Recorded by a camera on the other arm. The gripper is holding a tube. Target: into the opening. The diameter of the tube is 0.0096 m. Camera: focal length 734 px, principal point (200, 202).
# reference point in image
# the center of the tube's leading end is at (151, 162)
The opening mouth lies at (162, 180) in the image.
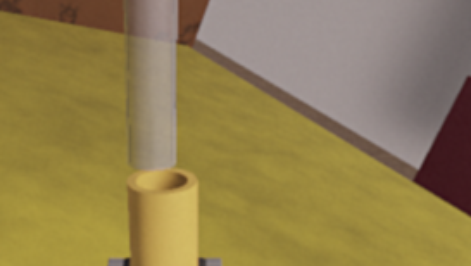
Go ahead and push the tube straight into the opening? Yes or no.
No. Shift the tube 0.0021 m right and 0.0106 m farther from the camera. Then push it straight in.
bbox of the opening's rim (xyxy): [135, 170, 188, 190]
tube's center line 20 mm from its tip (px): (150, 60)
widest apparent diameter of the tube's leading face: 49 px
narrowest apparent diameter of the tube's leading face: 16 px
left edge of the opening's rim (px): (135, 181)
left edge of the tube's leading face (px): (126, 162)
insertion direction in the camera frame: [0.00, 0.91, 0.40]
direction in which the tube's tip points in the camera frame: [-0.02, 0.93, 0.38]
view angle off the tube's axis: 71°
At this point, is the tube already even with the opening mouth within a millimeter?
no
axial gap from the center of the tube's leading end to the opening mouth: 0.0082 m
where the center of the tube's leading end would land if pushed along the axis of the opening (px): (152, 200)
